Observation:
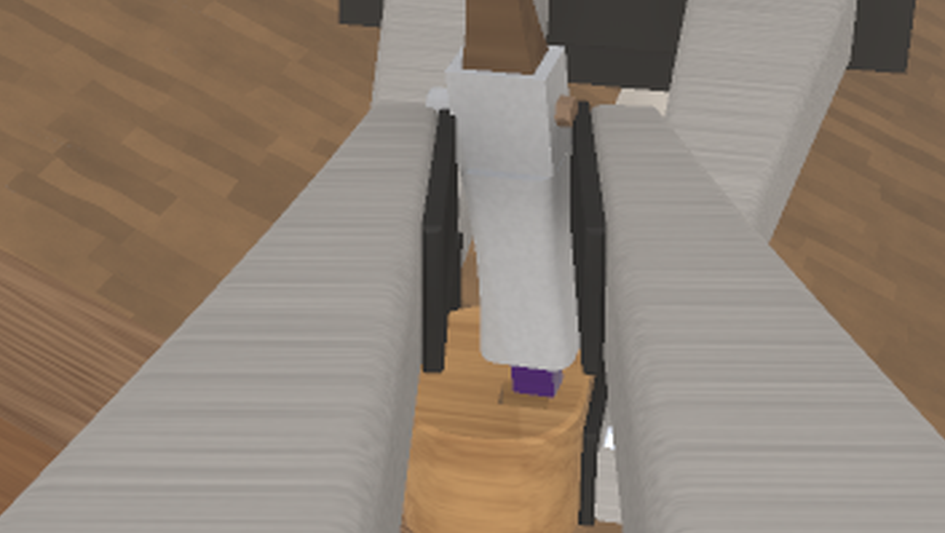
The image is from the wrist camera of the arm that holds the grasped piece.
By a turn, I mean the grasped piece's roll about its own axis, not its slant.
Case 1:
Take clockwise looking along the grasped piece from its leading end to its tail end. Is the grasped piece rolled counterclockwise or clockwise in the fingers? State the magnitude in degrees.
counterclockwise, 18 degrees
